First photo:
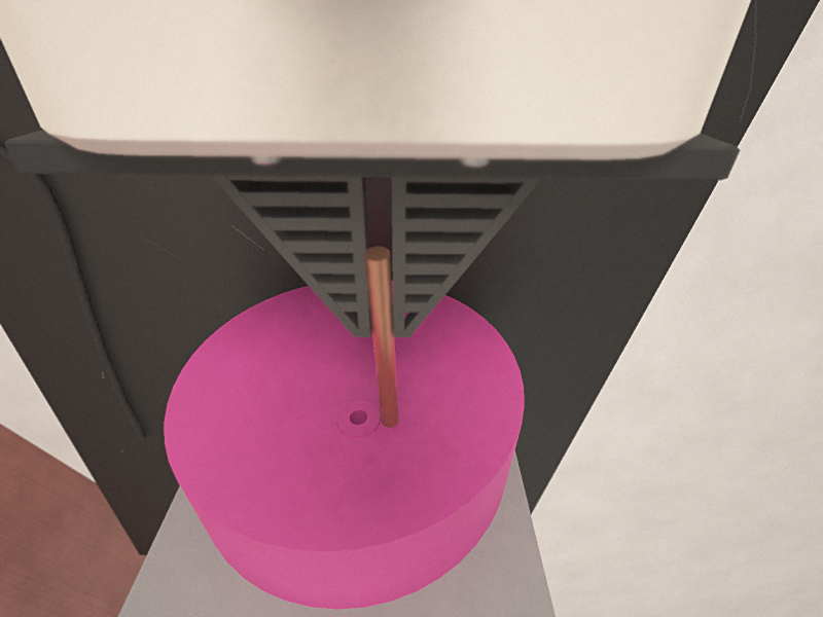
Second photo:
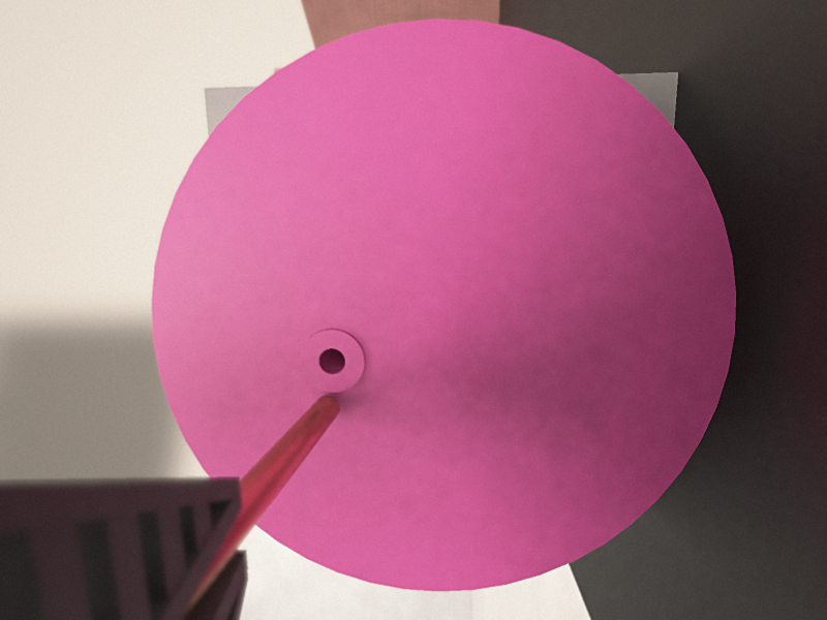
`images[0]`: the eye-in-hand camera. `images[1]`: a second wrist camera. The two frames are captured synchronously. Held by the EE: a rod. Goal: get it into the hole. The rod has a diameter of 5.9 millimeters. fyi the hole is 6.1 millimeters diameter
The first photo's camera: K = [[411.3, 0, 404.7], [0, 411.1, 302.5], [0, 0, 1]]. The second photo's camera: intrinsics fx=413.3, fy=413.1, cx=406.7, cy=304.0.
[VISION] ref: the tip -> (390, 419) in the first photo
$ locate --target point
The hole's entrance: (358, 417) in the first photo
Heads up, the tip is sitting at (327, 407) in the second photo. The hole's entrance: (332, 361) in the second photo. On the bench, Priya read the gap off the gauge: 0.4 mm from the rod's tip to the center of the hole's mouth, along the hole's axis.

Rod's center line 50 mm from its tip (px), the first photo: (381, 308)
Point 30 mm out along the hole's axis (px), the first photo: (351, 351)
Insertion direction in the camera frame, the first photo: [0.00, 0.81, 0.59]
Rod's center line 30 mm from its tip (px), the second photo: (266, 479)
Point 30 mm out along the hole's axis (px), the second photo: (290, 418)
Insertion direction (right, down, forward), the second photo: [0.04, -0.15, 0.99]
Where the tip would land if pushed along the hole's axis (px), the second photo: (328, 406)
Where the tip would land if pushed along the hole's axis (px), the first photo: (390, 420)

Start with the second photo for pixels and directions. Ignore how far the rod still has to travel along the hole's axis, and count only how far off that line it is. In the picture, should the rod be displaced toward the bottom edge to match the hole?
No

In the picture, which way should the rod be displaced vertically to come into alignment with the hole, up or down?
Up

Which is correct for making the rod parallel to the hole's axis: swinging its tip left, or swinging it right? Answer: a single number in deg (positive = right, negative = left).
-6

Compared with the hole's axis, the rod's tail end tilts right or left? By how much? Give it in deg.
Left, 6°

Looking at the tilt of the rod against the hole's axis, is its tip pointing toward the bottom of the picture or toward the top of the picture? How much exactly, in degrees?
Down, 1°
